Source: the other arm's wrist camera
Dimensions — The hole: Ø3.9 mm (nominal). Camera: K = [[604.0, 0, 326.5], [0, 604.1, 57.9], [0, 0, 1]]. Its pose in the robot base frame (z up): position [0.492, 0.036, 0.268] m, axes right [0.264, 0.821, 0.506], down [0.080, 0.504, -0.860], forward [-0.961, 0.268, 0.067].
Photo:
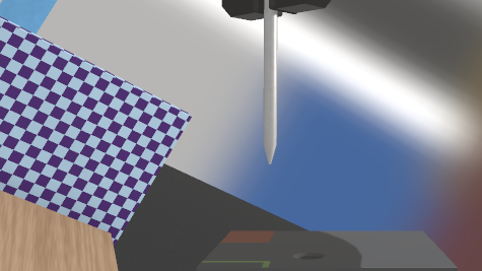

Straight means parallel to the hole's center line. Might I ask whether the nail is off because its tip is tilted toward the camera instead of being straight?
No
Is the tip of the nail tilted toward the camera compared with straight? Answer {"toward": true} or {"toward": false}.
{"toward": false}
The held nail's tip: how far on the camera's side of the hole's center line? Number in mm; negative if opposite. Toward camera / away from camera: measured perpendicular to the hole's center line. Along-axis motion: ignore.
-1
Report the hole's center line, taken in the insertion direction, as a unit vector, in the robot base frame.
[0.19, 0.47, -0.86]
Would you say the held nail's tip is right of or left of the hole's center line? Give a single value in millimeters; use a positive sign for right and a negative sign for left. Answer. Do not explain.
-6
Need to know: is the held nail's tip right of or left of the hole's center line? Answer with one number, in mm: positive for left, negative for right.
6
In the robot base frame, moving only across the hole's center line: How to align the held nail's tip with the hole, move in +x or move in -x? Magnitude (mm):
+x, 2 mm
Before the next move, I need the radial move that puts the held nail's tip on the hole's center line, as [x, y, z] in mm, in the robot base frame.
[2.0, 4.6, 3.0]
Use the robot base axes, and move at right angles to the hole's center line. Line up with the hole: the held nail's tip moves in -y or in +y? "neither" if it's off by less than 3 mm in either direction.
+y
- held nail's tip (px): [269, 164]
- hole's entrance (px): [309, 255]
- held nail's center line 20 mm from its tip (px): [270, 27]
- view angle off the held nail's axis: 82°
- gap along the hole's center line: 13 mm
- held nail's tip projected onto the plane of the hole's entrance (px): [268, 255]
